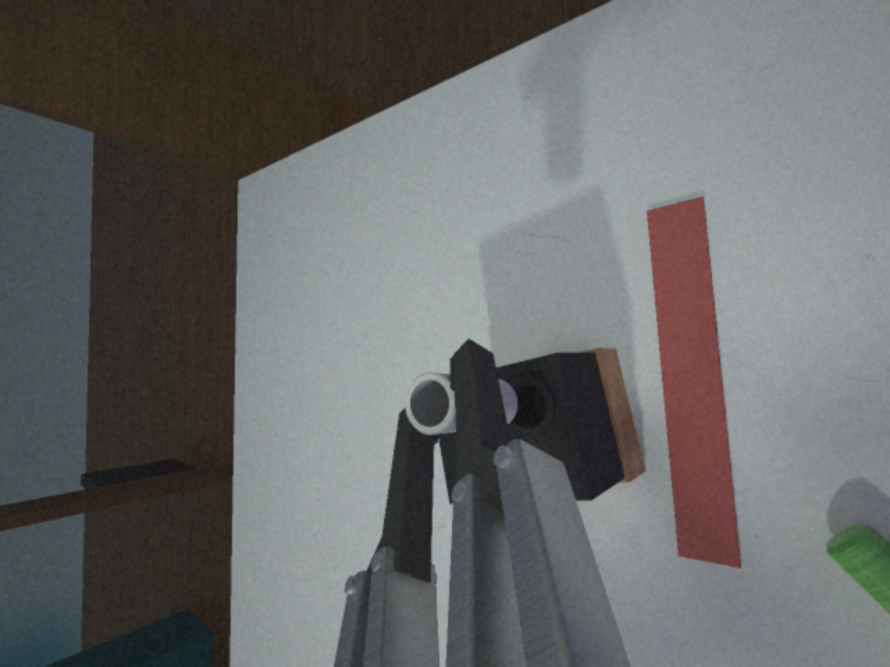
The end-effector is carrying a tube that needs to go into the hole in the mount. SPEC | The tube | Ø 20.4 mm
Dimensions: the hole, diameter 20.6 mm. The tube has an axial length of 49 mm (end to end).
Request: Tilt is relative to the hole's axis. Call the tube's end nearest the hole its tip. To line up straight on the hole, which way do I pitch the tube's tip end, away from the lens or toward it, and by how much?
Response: Toward the lens, 8°
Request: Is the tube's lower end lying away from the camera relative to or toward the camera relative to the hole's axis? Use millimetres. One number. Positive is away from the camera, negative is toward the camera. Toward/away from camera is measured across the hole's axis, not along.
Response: 0.7
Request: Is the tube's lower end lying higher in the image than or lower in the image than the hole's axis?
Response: higher
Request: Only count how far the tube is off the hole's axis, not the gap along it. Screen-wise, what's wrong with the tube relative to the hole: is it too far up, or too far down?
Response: It's too far up on the screen.
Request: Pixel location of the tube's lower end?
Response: (494, 403)
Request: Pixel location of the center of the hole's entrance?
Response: (525, 405)
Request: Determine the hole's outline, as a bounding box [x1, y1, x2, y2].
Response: [506, 383, 546, 428]
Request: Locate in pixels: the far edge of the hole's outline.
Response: (506, 409)
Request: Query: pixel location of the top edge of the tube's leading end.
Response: (491, 379)
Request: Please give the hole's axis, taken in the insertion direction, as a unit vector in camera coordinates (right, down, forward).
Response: [0.63, 0.02, 0.77]
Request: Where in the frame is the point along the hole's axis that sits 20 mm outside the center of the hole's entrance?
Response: (502, 410)
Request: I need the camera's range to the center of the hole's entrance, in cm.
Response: 21.3 cm
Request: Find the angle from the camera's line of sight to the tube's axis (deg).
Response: 26
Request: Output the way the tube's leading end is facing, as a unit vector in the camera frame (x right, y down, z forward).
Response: [0.53, 0.12, 0.84]
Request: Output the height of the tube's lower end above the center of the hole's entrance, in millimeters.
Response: 23.8
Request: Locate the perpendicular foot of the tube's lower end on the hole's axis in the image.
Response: (497, 411)
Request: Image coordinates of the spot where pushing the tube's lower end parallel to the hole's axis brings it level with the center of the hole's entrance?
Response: (523, 398)
